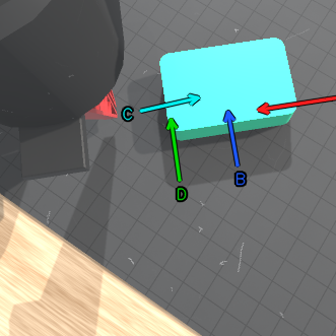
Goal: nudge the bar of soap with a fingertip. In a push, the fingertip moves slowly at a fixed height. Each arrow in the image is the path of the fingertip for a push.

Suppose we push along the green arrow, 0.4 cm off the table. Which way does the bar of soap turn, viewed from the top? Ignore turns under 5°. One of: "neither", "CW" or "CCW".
CW
